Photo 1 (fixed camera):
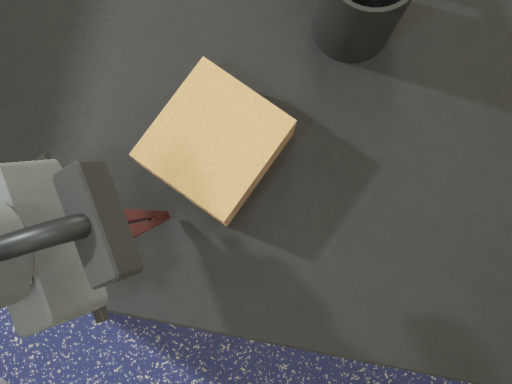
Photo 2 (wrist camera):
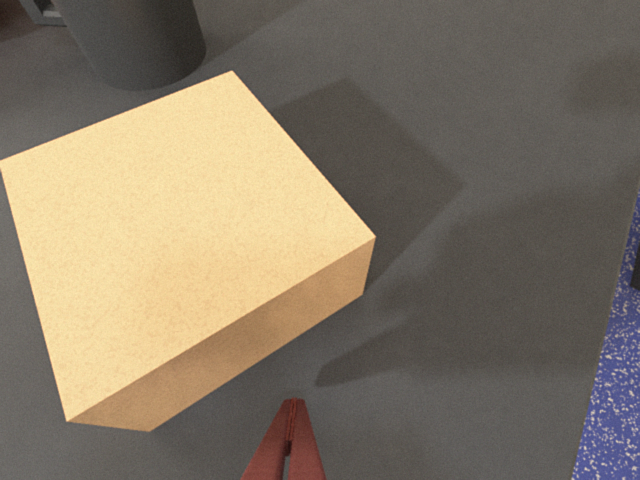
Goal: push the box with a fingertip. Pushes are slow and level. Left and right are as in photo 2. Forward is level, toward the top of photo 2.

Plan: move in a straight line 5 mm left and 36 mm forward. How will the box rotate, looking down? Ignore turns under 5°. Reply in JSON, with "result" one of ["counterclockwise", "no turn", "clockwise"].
{"result": "counterclockwise"}

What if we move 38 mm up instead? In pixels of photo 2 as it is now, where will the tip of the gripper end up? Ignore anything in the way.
[282, 385]

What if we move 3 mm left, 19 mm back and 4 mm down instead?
[282, 472]
